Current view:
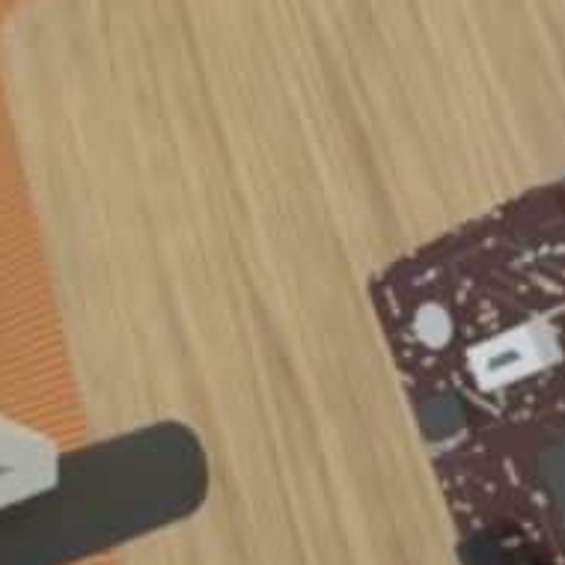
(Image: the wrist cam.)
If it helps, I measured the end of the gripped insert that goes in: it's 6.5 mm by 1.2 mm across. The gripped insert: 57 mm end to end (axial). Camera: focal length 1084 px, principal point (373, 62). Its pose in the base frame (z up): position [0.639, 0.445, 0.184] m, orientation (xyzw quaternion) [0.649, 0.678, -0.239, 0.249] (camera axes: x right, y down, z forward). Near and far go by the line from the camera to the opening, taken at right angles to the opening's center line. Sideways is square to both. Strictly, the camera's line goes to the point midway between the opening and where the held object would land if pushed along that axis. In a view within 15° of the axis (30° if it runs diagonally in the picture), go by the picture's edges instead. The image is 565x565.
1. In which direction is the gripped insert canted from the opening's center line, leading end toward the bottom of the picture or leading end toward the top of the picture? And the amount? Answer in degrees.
0°
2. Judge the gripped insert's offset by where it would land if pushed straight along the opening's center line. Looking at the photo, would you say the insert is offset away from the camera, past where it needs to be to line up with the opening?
Yes
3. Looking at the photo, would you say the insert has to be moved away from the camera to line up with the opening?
No
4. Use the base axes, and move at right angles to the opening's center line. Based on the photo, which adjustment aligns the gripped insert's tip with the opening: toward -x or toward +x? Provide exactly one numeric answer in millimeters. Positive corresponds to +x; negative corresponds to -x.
-2.6
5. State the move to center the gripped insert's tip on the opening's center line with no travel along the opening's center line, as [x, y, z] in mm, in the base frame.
[-2.6, 8.0, 0.0]
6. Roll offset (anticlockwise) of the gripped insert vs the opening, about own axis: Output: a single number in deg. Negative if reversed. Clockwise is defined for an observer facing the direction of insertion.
0
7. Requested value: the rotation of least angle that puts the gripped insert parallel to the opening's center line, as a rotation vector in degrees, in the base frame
[0, 0, 0]
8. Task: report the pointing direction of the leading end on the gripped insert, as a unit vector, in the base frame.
[0.00, 0.00, -1.00]
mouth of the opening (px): (502, 359)
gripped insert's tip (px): (209, 456)
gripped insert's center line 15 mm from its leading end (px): (107, 492)
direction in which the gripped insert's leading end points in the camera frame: [0.65, 0.00, 0.76]
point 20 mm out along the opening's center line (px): (424, 389)
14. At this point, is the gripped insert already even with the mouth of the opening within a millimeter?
no
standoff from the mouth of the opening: 52.9 mm
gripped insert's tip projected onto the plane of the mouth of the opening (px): (460, 365)
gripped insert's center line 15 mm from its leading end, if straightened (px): (107, 492)
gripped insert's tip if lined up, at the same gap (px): (254, 452)
